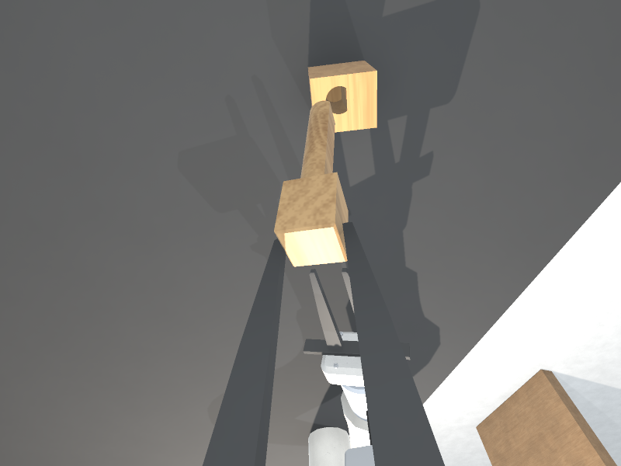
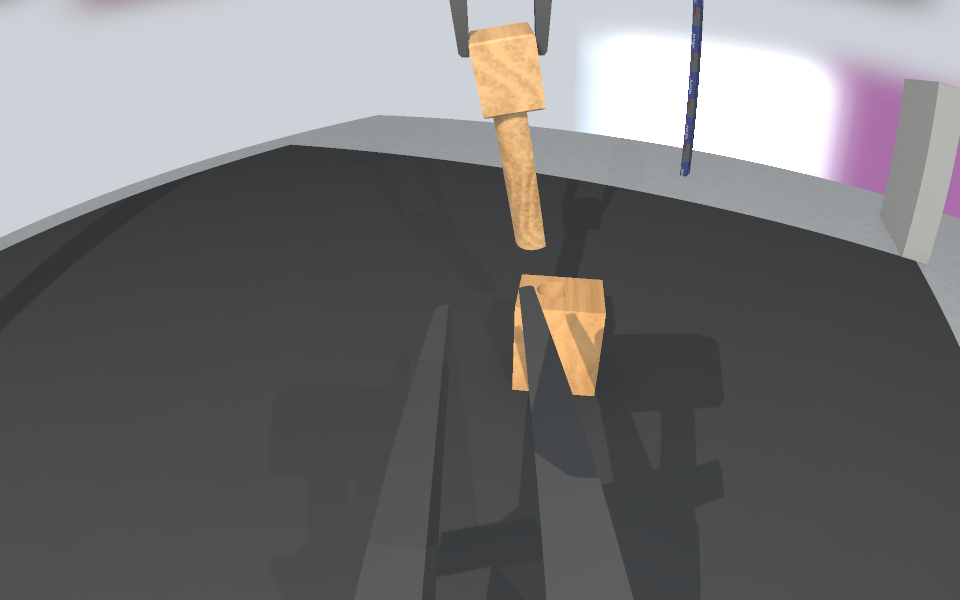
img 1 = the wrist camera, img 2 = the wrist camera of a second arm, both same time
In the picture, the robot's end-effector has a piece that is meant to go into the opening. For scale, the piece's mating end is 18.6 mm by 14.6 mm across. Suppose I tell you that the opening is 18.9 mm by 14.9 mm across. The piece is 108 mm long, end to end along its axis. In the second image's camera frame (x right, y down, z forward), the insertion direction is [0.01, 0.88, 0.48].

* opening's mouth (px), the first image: [339, 100]
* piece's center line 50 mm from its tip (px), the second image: [520, 153]
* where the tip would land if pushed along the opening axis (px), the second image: [531, 288]
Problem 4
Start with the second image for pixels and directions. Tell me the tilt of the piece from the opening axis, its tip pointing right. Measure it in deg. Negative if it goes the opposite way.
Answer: 8
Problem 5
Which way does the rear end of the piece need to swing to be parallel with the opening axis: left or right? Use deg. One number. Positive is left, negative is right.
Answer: -8
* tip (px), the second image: [533, 240]
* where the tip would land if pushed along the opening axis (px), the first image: [321, 103]
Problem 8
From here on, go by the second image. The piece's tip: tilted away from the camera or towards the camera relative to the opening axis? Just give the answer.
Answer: away
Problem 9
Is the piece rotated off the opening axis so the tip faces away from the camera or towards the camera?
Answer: away
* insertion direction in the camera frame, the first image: [-0.03, -0.56, 0.83]
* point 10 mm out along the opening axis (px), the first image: [340, 103]
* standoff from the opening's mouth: 28 mm
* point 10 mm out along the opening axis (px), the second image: [555, 272]
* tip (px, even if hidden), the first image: [324, 113]
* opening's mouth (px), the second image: [554, 289]
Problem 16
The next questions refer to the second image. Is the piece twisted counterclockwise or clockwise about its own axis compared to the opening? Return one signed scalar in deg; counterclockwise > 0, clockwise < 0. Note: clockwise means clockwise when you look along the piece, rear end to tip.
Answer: 10
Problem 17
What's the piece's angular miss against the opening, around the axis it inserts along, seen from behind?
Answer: 10 degrees counterclockwise
